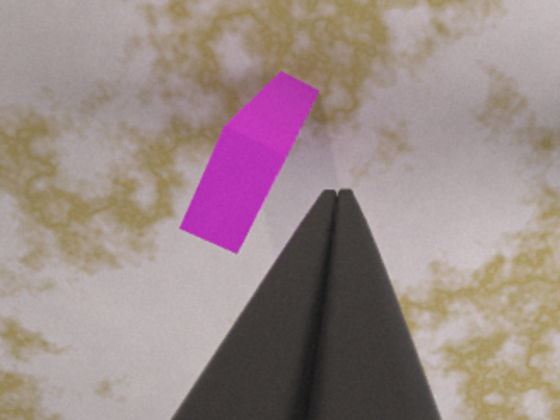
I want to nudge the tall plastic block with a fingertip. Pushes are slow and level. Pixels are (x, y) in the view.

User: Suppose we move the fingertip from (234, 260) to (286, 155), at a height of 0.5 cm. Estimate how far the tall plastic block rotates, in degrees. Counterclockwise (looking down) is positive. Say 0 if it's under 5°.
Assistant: 18
